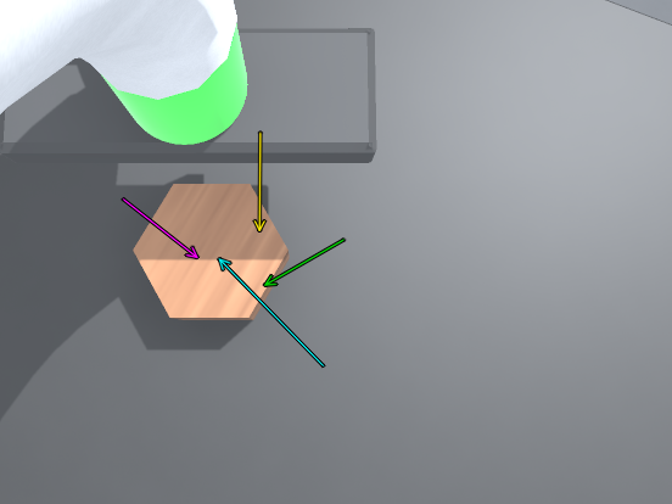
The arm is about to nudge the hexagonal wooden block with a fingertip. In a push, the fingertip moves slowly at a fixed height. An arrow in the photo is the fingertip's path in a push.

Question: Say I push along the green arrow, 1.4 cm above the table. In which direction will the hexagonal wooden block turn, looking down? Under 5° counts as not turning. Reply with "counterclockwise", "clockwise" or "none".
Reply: clockwise
